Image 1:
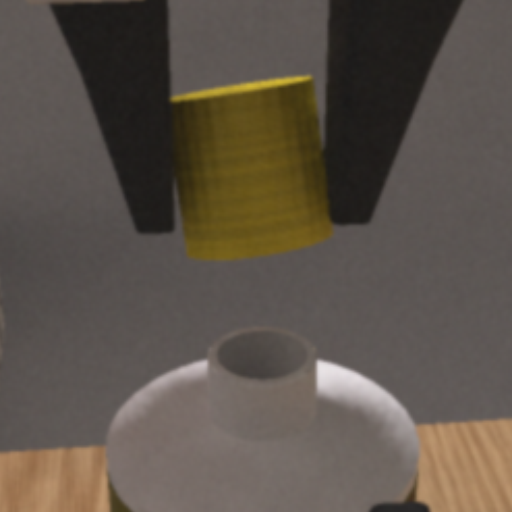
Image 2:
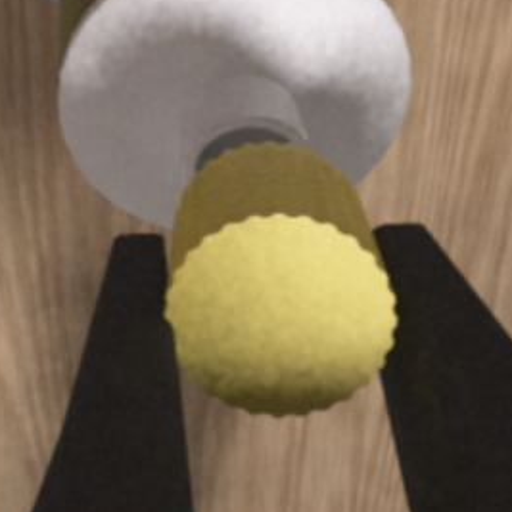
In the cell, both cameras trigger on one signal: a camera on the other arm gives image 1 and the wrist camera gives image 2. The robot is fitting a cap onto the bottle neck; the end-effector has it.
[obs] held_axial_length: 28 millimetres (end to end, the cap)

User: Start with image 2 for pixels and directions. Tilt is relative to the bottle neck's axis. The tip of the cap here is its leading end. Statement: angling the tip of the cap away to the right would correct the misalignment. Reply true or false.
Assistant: false
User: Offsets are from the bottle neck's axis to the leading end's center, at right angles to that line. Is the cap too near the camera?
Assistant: Yes
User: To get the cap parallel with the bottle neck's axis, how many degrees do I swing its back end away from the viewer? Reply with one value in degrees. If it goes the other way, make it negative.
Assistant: +19
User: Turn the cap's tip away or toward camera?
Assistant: toward
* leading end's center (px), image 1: x=260, y=243
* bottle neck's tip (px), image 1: x=262, y=354
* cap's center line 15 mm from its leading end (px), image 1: x=248, y=161
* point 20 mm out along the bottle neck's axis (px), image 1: x=262, y=260
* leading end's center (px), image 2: x=268, y=230
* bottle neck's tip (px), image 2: x=247, y=170
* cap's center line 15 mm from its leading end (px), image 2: x=273, y=273
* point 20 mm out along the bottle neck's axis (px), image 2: x=265, y=252
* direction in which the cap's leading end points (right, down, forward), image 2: [0.16, -0.30, 0.94]
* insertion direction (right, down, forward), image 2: [0.03, -0.58, 0.81]
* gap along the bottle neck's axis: 20.8 mm
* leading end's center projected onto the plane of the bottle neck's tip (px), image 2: x=248, y=145
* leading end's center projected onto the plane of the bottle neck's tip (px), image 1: x=259, y=340
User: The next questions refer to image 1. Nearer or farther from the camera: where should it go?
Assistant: nearer
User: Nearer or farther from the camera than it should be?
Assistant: farther
